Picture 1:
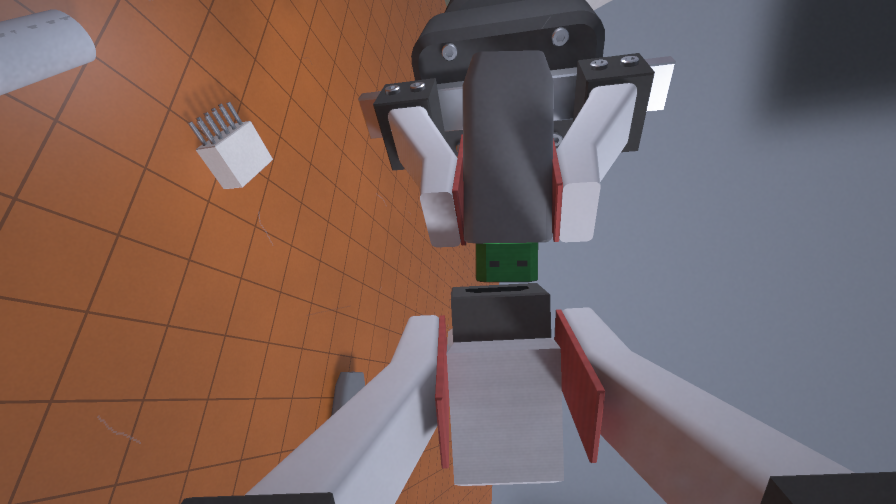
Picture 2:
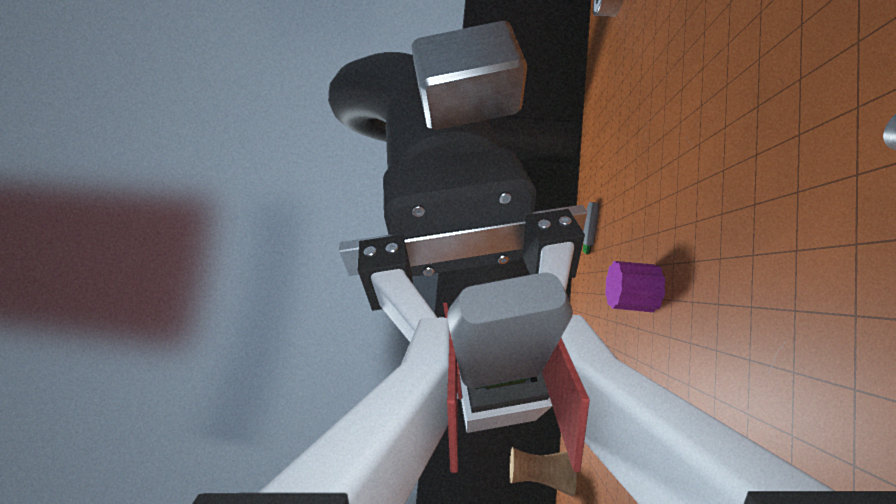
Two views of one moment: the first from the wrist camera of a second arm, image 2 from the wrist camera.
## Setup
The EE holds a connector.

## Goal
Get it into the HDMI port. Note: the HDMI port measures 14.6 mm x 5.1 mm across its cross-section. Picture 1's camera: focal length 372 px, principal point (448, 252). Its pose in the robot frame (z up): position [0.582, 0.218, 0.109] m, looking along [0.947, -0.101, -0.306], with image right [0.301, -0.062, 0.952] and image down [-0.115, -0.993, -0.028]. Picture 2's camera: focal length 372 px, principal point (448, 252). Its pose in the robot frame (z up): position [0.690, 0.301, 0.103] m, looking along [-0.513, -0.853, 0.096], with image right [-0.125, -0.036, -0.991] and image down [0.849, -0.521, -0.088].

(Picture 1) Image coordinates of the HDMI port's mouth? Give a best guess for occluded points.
(497, 289)

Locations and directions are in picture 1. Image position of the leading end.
(506, 280)

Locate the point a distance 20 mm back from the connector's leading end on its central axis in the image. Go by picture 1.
(507, 192)

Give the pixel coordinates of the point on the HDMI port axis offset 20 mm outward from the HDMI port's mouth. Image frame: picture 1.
(493, 202)

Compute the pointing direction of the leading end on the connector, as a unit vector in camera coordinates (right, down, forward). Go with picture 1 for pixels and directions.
[0.01, 0.99, 0.10]

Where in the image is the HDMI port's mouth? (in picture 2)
(507, 376)

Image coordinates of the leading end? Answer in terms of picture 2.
(499, 375)

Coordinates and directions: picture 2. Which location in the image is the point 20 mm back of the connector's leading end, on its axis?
(503, 353)

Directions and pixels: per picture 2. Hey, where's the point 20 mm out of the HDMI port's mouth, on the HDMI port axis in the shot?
(516, 354)

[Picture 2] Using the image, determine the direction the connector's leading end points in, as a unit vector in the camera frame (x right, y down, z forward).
[0.08, 0.51, 0.85]

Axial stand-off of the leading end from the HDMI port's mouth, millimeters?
1.9 mm

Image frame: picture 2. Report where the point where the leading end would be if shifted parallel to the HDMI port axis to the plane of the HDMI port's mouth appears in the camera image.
(499, 377)

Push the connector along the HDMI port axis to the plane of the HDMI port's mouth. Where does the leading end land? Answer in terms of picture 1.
(507, 289)

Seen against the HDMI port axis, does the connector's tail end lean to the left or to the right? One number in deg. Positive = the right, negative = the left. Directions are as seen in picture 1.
+2

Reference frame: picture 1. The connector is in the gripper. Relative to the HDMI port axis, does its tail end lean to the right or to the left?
Right

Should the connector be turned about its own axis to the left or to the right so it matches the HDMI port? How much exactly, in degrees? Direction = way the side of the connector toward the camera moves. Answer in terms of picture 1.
0 deg

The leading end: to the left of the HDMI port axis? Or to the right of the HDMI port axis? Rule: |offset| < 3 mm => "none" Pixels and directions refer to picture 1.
none

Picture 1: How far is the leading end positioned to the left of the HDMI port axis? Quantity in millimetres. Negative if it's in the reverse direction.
-2.3

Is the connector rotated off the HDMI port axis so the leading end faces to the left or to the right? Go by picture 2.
Right

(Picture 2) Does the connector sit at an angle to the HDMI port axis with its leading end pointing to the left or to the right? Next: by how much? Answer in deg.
2 deg right
